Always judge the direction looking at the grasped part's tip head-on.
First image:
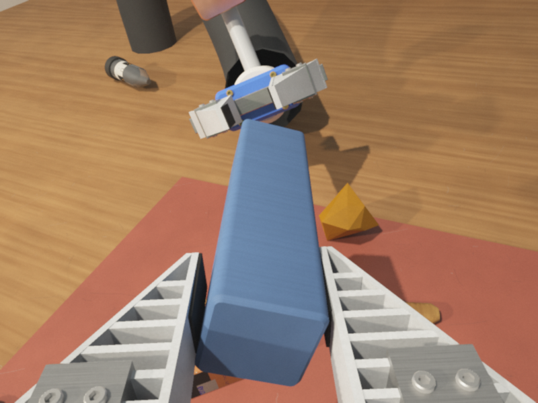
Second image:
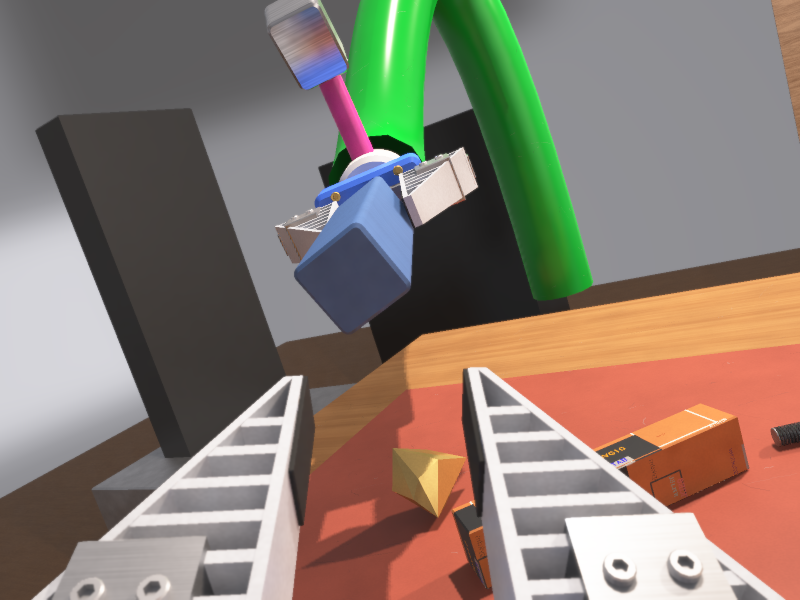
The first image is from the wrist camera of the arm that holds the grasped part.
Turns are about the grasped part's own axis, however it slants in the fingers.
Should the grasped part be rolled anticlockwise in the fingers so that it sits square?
no
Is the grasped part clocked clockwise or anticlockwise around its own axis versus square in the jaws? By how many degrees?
16.4 degrees anticlockwise
